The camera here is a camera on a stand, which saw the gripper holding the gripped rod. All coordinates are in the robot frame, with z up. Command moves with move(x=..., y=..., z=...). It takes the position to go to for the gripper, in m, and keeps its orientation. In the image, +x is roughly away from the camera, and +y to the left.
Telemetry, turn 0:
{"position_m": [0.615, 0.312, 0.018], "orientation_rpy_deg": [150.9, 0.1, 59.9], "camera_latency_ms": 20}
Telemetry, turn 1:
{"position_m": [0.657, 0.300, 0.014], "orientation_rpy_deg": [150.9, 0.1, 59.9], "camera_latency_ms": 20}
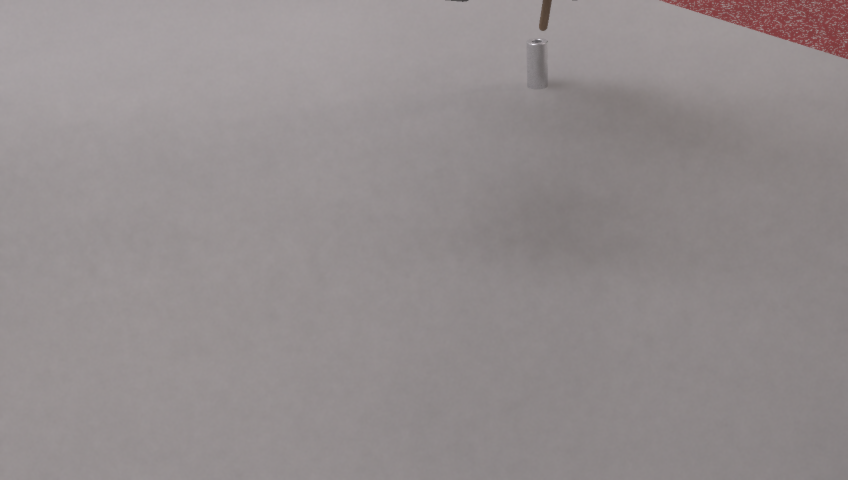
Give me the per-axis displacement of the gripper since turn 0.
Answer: [0.042, -0.012, -0.004]
